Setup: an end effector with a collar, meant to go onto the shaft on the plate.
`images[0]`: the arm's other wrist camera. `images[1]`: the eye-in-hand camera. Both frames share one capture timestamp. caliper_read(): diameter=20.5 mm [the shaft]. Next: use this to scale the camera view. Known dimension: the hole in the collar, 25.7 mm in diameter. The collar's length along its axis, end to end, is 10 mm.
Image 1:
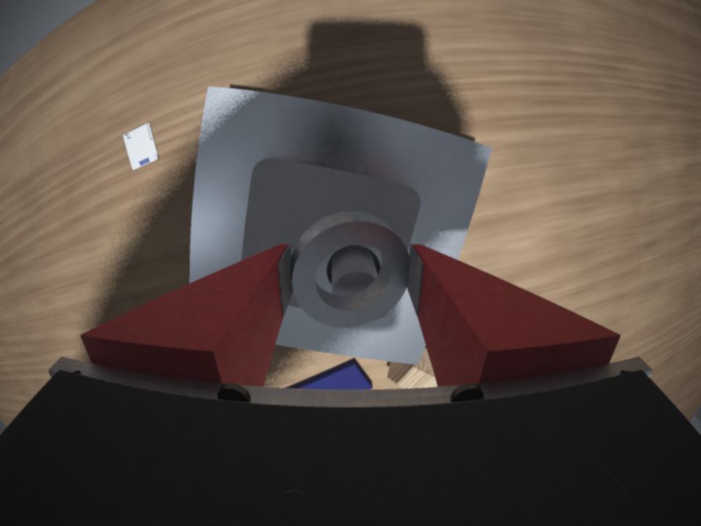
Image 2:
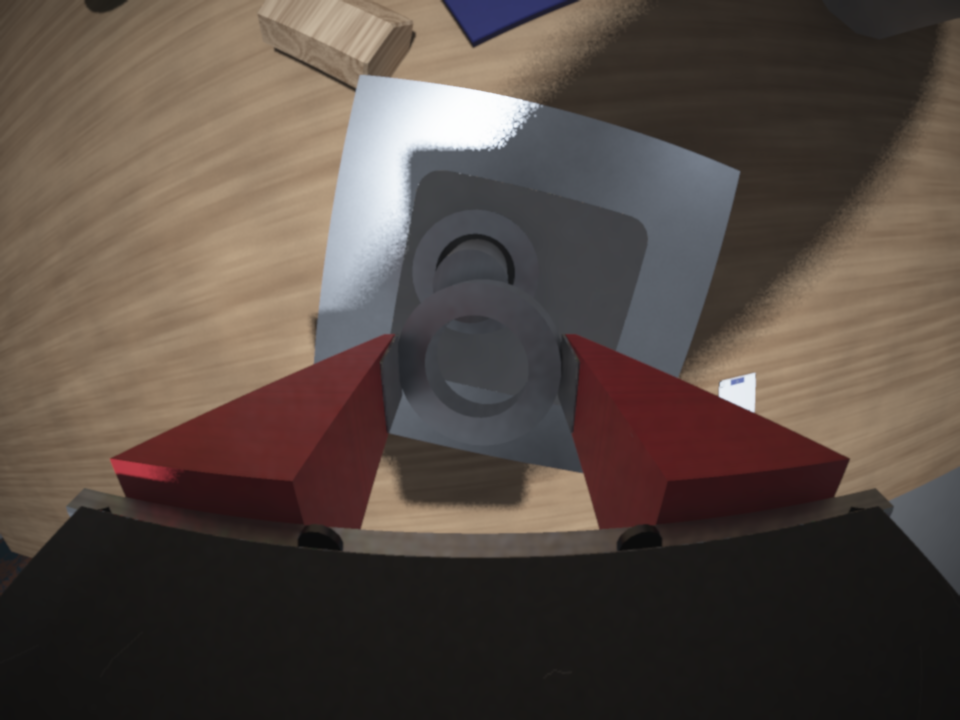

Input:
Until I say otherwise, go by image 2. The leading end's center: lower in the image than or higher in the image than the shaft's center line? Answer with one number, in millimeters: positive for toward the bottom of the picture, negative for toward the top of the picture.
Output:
17.0
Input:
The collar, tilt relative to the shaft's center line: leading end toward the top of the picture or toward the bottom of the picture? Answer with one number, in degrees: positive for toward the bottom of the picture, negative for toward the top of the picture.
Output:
5
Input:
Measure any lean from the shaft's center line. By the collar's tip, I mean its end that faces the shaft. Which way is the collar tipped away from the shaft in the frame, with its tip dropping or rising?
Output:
dropping
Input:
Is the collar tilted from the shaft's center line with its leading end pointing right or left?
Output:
Right
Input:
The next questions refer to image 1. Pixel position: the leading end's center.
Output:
(347, 265)
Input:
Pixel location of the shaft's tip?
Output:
(357, 294)
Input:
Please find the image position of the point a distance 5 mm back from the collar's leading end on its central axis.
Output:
(350, 271)
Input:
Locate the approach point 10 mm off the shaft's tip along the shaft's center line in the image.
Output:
(358, 306)
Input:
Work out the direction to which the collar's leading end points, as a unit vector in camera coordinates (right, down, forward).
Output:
[-0.22, -0.45, 0.87]
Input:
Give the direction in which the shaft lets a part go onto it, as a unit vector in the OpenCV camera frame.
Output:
[-0.05, -0.39, 0.92]
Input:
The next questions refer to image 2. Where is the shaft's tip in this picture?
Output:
(470, 286)
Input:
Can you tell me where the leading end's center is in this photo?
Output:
(484, 357)
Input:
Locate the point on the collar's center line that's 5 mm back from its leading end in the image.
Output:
(479, 362)
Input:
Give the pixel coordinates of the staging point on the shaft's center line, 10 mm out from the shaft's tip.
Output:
(467, 294)
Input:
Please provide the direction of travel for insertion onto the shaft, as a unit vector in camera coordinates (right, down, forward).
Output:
[0.05, -0.34, 0.94]
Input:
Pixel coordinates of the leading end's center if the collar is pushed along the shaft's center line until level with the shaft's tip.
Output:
(485, 346)
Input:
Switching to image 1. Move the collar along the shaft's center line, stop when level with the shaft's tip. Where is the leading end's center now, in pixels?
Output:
(346, 255)
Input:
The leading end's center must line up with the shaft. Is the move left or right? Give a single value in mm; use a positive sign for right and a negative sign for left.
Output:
2.3
